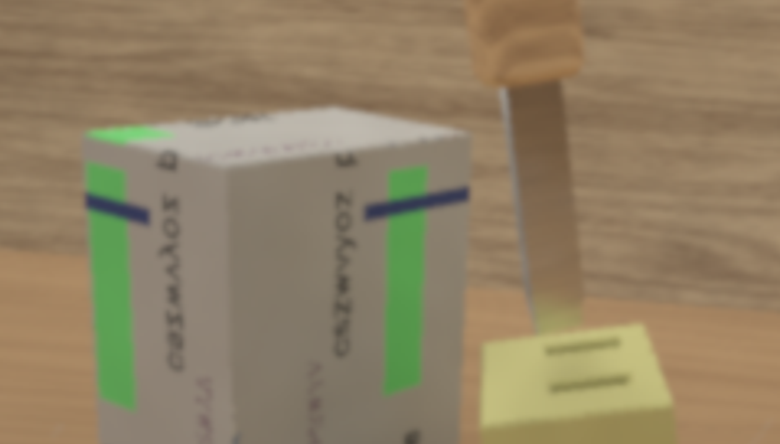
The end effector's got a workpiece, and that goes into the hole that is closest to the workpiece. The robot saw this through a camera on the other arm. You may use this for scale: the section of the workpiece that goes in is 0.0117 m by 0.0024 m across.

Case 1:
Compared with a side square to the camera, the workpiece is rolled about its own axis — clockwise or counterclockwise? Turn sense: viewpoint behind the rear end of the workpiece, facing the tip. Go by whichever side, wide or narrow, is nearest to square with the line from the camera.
Counterclockwise
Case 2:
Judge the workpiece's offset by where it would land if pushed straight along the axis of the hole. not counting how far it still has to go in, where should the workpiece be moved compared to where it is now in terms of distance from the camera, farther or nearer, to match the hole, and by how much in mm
farther, 4.1 mm
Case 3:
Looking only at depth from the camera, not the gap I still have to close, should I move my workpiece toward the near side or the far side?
Toward the far side.
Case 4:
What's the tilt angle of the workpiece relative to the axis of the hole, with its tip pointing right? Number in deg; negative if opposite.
0
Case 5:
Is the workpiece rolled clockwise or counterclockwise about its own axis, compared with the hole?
Counterclockwise
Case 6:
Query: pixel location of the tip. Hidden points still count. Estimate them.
x=559, y=329
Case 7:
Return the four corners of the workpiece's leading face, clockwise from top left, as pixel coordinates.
x=536, y=334, x=579, y=323, x=582, y=325, x=538, y=336
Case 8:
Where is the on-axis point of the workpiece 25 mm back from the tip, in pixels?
x=545, y=207
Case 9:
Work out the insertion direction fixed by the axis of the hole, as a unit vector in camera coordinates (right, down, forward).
[0.11, 0.93, 0.35]
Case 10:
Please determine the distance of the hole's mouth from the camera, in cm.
27.0 cm
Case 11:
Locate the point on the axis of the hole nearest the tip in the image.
x=579, y=321
